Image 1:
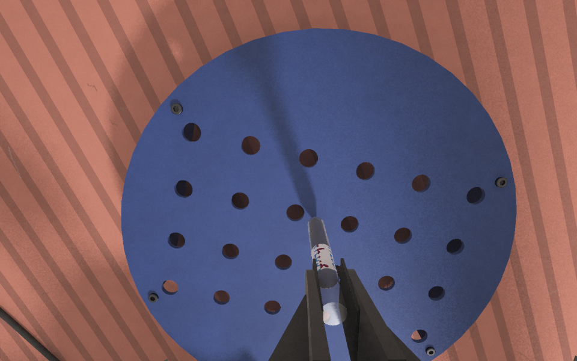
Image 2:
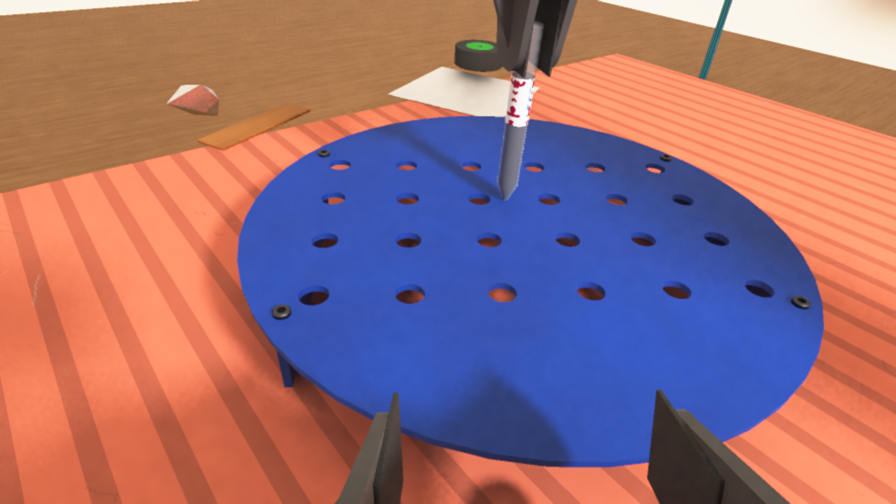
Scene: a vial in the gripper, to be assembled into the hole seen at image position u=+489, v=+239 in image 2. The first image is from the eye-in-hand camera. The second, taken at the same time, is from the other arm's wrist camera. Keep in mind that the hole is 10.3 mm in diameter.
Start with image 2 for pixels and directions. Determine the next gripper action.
Tilt the vial's rear end 2° away from the camera, pivoting on its leading end. Shift the vial 4.4 mm left and 33.1 mm towards the camera. Then guide it straight in.
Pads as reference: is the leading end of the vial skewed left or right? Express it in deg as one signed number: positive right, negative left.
0
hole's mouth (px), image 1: [283, 262]
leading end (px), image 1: [314, 218]
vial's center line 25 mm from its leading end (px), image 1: [318, 239]
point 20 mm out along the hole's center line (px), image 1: [282, 281]
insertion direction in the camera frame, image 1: [0.00, -0.25, 0.97]
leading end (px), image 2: [504, 199]
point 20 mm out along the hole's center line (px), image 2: [494, 196]
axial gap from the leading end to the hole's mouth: 0.2 mm
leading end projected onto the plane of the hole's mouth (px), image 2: [504, 199]
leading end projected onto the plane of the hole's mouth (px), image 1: [314, 218]
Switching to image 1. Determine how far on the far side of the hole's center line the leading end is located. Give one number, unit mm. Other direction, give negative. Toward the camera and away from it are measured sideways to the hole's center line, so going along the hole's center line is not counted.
-26.7
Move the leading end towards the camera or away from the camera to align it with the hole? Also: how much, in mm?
26.7 mm away
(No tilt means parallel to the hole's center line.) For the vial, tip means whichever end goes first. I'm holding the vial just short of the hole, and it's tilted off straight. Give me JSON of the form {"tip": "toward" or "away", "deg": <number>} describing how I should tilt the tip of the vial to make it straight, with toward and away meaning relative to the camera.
{"tip": "away", "deg": 2}
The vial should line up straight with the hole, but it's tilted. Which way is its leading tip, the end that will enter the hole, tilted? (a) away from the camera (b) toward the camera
b
